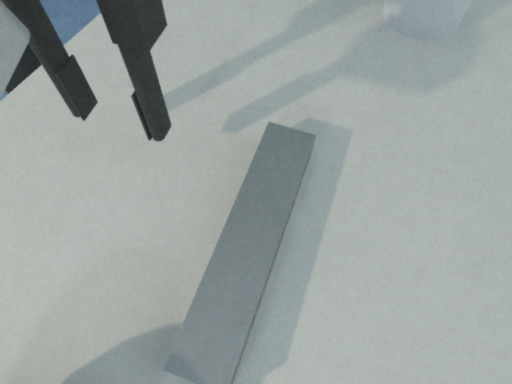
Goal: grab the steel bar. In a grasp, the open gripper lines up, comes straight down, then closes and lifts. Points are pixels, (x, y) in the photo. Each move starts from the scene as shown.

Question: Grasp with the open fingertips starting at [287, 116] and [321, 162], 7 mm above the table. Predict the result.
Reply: It slips out as the fingers close.

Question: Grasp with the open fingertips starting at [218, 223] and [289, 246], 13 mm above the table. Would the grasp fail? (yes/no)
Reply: no

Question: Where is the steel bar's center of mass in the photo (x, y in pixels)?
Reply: [251, 241]

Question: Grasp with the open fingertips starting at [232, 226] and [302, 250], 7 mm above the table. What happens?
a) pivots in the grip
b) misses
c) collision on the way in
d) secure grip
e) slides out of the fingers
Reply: c

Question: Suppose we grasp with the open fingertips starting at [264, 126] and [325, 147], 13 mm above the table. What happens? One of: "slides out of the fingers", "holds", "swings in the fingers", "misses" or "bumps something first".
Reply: swings in the fingers

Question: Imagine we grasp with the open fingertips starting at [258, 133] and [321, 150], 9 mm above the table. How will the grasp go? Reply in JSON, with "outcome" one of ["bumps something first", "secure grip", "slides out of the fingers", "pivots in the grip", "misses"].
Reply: {"outcome": "pivots in the grip"}

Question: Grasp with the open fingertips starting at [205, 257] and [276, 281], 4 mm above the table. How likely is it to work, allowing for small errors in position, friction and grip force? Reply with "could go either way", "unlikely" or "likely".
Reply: likely
